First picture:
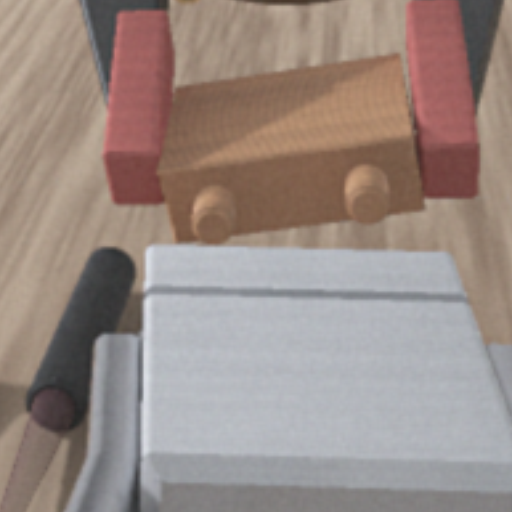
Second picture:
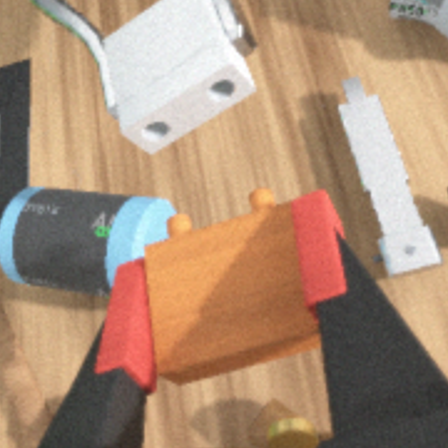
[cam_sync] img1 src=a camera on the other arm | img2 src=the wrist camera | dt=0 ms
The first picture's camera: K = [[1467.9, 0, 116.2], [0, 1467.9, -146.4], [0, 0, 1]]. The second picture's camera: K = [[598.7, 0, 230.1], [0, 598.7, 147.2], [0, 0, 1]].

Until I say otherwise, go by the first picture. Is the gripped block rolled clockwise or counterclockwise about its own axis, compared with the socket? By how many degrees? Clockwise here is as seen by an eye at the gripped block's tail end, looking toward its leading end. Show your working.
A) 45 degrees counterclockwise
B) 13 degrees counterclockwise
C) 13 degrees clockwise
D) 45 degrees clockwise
Across its leading end, its midline runs from [192, 230] to [389, 204]
Matched to the socket, that would run from [190, 210] to [390, 225]
So it's rolled about 13° clockwise
Answer: C
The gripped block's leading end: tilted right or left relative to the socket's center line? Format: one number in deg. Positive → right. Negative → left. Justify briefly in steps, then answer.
Leading end at [289, 217]
30 mm back along its center line: [293, 107]
If it were straight, that would be at [271, 106]
The difference has a component of 21.3 px right
At about 7.45 px/mm, that's 21.3 / 7.45 = 2.9 mm
Its tail end leans asin(2.9 / 30) = 6° that way, so its leading end points left
Answer: -6
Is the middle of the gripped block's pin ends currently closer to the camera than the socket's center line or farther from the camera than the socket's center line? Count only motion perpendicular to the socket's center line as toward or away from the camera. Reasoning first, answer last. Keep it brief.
The first picture: leading end at [289, 217], socket at [296, 302]
The second picture: leading end at [218, 205], socket at [188, 111]
Let g be the gap along the axis, d the offset away from the first picture's camera, and s the offset to the right in the first picture
s ≈ 0.7 mm
In the first picture it looks 9.3 mm out along the axis: 0.54 g - 0.84 d = 9.3
In the second picture it looks 20.4 mm out along the axis: 0.75 g + 0.64 d + 0.14 s = 20.4
Solving: g = 23.6 mm, d = 4.1 mm
Answer: farther
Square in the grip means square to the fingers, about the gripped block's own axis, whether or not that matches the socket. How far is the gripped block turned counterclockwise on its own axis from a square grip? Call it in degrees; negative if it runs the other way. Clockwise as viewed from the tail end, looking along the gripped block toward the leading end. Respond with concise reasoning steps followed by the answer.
Across its leading end, its midline runs from [192, 230] to [389, 204]
Square in the fingers, that would run from [190, 219] to [390, 216]
So it's rolled about 7° clockwise
Answer: -7
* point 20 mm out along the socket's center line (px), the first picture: [281, 203]
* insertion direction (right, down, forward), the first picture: [-0.03, 0.26, -0.96]
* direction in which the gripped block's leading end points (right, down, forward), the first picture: [-0.13, 0.26, -0.96]
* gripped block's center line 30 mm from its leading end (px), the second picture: [246, 350]
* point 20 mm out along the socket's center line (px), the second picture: [210, 182]
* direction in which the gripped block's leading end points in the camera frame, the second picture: [-0.18, -0.81, 0.56]
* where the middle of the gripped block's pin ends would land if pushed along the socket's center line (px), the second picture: [192, 121]
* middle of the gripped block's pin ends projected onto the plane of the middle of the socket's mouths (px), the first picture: [309, 336]
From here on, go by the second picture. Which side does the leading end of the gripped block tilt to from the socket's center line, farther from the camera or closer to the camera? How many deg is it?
closer, 2 degrees
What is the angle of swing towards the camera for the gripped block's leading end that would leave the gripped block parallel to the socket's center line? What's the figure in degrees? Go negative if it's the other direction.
-2
